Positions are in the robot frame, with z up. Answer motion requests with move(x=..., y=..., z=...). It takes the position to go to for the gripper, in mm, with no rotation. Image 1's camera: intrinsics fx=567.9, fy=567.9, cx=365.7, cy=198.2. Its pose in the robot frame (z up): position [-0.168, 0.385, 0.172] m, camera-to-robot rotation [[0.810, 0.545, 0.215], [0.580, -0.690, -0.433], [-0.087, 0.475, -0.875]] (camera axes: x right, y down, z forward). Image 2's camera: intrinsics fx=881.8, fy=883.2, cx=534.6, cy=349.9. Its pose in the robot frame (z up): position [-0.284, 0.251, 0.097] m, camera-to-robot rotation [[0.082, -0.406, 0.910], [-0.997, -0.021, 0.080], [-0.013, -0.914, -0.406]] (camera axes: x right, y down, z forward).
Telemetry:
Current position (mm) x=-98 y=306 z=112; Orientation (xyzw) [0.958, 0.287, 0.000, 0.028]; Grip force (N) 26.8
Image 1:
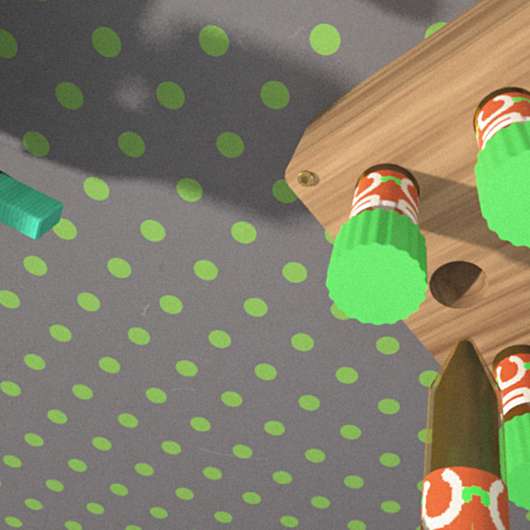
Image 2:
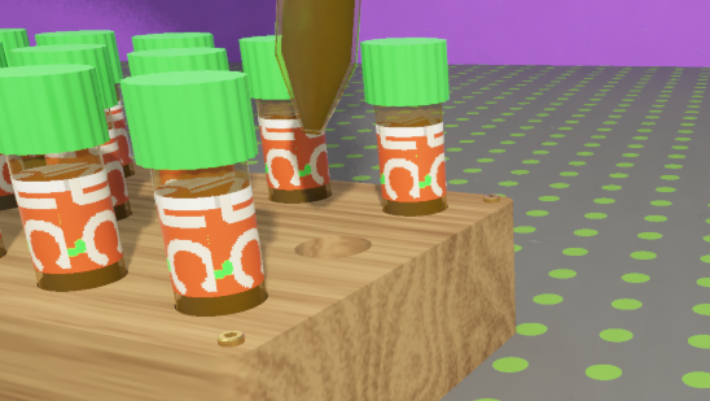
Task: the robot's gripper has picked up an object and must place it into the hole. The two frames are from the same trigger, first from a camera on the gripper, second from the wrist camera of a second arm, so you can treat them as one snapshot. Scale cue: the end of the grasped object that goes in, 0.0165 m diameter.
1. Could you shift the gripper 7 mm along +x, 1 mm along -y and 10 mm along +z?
move(x=-91, y=305, z=122)
